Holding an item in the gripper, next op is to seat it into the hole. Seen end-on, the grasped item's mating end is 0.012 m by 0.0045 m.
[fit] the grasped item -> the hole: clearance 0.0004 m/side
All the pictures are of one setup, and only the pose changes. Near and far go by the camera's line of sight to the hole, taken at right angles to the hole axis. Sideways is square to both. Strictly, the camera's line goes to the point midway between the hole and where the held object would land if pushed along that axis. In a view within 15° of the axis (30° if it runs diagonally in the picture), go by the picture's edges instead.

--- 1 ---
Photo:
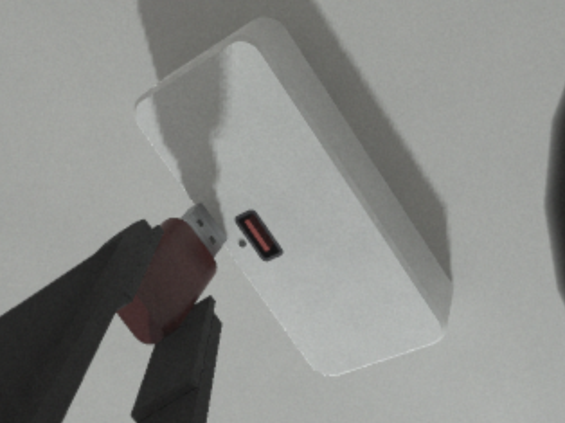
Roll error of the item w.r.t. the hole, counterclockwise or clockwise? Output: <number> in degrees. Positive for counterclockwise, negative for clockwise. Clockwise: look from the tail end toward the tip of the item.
0
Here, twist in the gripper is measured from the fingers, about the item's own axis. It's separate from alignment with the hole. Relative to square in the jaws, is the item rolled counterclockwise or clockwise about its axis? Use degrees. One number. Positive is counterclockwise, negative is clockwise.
0
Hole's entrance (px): (258, 235)
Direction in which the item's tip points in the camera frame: [0.31, -0.41, 0.86]

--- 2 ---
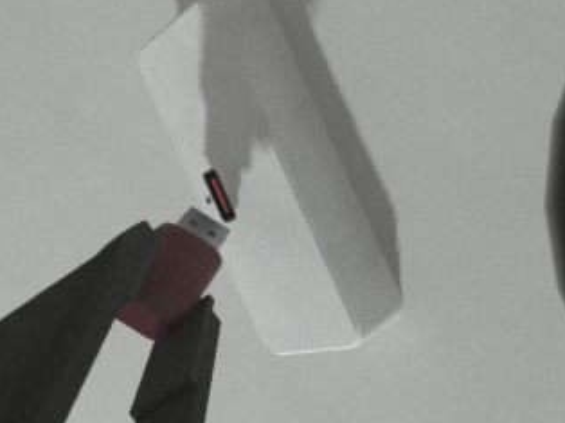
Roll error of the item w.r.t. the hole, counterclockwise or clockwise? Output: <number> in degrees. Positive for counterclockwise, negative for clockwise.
29
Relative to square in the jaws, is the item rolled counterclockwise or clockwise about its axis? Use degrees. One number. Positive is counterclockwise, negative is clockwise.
29
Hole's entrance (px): (219, 195)
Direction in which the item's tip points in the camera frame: [0.30, -0.41, 0.86]

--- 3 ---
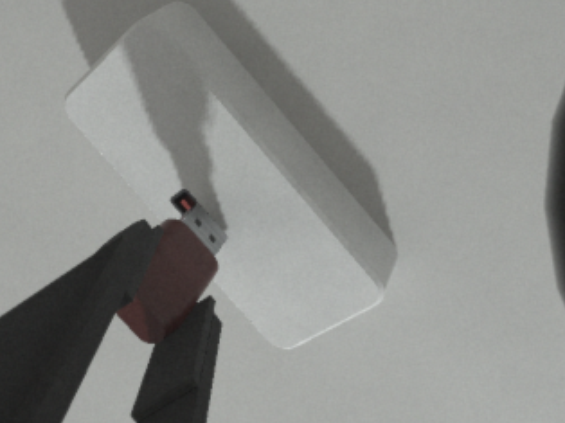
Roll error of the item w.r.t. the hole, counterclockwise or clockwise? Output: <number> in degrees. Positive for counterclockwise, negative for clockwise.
-1
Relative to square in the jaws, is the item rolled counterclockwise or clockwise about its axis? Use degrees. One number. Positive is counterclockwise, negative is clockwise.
7
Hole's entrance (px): (195, 214)
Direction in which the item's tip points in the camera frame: [0.30, -0.41, 0.86]
